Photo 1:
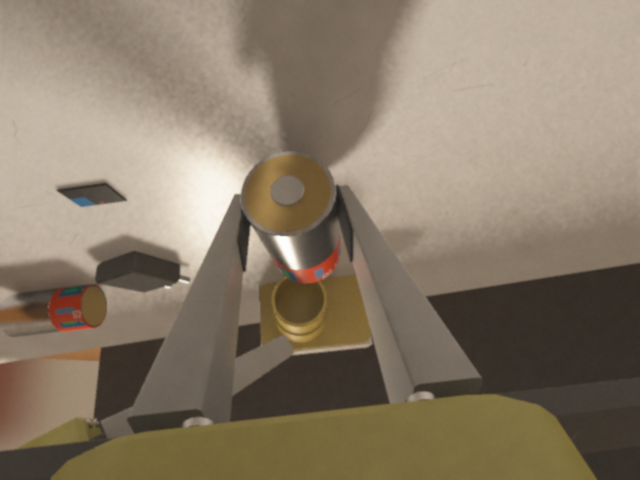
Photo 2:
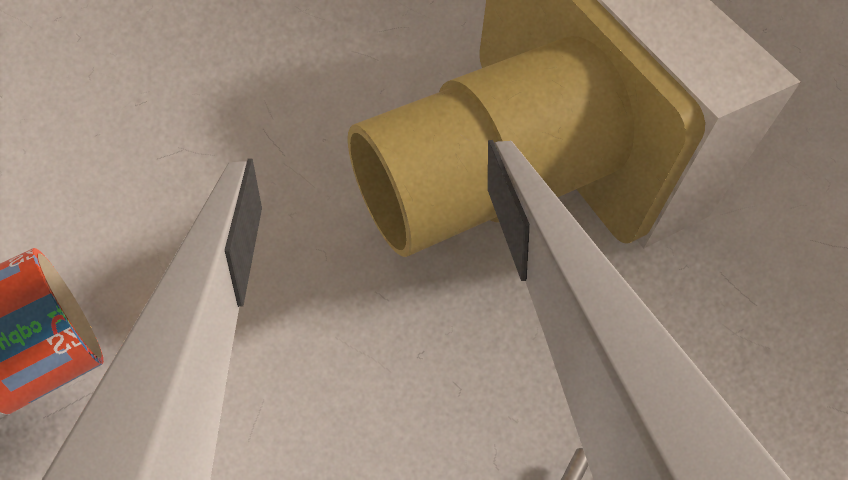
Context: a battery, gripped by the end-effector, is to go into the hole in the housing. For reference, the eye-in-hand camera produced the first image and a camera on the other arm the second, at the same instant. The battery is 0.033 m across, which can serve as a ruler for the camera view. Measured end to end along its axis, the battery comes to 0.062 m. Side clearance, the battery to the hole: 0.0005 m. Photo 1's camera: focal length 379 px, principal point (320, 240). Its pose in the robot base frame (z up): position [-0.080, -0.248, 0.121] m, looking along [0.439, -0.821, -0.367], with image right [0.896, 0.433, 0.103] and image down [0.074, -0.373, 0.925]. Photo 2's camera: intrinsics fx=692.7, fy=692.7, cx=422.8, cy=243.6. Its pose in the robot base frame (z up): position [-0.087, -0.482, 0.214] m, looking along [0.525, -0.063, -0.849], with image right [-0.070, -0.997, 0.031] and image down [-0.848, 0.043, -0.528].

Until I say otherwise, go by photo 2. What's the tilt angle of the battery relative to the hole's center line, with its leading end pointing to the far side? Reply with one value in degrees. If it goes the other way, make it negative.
+4
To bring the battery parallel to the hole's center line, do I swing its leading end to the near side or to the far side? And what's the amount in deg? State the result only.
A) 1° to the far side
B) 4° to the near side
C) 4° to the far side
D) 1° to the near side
B
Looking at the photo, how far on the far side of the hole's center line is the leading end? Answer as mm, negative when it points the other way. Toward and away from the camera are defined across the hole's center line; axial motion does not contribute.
+7
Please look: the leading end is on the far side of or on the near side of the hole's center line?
far side
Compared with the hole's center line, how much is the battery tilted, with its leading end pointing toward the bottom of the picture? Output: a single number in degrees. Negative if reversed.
-5
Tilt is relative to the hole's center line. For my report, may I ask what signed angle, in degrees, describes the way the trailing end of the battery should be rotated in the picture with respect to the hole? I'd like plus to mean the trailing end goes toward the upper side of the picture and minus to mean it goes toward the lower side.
+5°
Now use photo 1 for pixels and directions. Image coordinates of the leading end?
(307, 250)
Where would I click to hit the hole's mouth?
(299, 298)
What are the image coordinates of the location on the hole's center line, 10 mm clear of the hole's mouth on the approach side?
(298, 295)
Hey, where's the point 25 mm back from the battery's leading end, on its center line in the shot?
(300, 231)
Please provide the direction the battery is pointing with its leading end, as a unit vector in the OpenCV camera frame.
[0.08, 0.36, 0.93]
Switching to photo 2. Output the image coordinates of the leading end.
(70, 305)
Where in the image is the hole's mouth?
(377, 192)
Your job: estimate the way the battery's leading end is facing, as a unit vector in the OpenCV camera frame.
[0.82, -0.47, 0.32]
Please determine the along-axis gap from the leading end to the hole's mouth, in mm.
82
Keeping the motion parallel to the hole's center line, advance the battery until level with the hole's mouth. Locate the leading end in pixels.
(367, 185)
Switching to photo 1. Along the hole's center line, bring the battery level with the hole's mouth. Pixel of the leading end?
(307, 291)
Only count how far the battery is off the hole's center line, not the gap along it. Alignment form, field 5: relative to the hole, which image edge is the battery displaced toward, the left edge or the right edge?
Right edge
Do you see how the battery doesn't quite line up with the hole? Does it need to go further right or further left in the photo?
It needs to go further left.
